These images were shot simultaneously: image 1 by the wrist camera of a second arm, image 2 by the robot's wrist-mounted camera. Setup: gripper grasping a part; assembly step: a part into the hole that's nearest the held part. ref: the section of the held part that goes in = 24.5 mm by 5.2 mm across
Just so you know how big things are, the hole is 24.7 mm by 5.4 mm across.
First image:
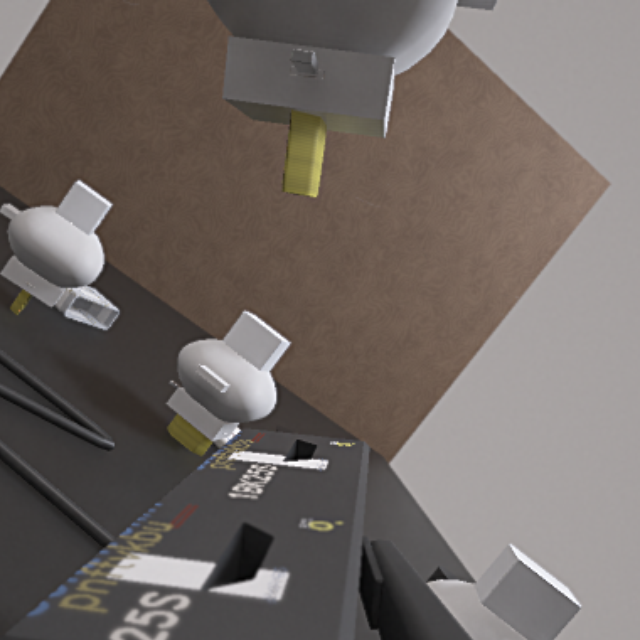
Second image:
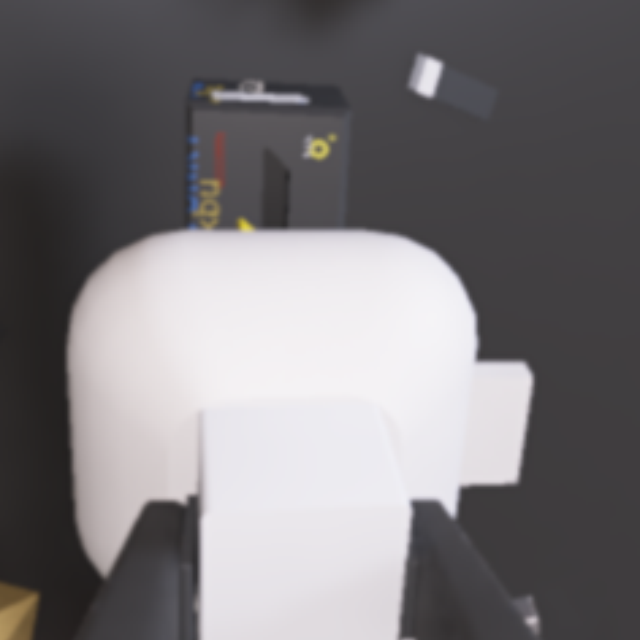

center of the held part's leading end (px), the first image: (301, 195)
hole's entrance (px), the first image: (302, 450)
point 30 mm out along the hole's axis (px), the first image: (314, 311)
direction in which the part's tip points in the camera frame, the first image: [-0.14, 0.95, 0.27]
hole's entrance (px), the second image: (275, 207)
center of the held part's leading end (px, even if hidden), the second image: (252, 287)
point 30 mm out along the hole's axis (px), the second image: (279, 247)
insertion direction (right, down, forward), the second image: [-0.12, -0.32, 0.94]
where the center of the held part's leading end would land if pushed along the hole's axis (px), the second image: (251, 205)
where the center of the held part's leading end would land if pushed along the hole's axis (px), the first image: (280, 448)
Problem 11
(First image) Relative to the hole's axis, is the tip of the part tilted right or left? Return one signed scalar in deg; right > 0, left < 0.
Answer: -3
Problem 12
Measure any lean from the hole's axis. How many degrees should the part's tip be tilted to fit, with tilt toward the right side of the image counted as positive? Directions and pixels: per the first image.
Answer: 3°
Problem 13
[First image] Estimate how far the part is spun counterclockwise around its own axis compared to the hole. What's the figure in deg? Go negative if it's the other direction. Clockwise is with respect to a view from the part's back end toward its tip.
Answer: 1
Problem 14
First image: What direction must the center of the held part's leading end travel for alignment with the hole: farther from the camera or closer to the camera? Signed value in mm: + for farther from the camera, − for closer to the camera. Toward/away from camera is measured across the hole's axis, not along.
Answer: -0.7
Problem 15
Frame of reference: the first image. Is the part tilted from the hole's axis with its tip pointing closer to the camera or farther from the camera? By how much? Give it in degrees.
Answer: 8 deg farther
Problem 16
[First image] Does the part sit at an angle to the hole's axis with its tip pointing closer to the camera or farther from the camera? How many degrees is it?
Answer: 8 deg farther
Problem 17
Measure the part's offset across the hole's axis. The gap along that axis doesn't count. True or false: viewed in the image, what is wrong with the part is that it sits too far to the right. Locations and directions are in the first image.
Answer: False
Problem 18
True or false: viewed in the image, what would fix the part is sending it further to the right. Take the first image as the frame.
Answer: True
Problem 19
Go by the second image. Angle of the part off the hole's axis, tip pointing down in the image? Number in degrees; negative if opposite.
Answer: -7
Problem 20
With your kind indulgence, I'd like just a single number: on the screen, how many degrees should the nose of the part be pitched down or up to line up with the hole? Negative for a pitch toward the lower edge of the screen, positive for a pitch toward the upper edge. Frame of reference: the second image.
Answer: -7°
